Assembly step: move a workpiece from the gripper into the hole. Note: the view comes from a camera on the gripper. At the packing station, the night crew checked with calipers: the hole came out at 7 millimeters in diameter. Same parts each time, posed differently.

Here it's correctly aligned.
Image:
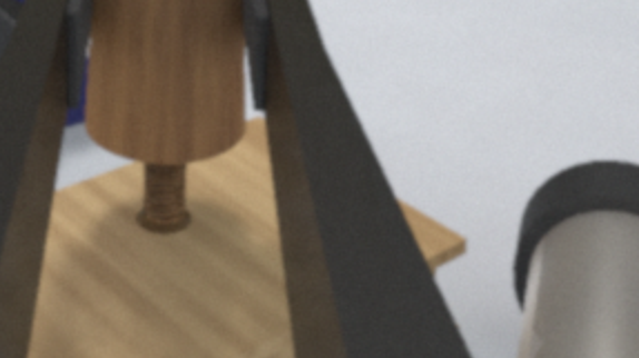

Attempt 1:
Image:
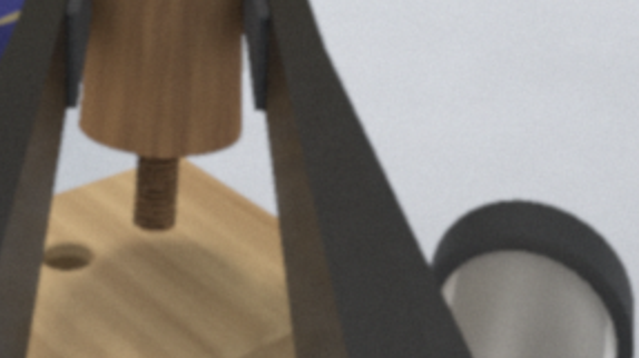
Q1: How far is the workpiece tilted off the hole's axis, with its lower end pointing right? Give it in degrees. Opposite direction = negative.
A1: -2.1

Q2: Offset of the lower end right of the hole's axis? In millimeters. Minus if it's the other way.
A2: 11.5

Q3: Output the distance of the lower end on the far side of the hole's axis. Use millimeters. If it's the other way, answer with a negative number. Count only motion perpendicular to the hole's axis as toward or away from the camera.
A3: -1.5

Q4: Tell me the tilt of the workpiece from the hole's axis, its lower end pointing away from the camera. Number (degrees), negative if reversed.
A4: -5.7

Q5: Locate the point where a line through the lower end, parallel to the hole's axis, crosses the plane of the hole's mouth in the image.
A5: (152, 261)
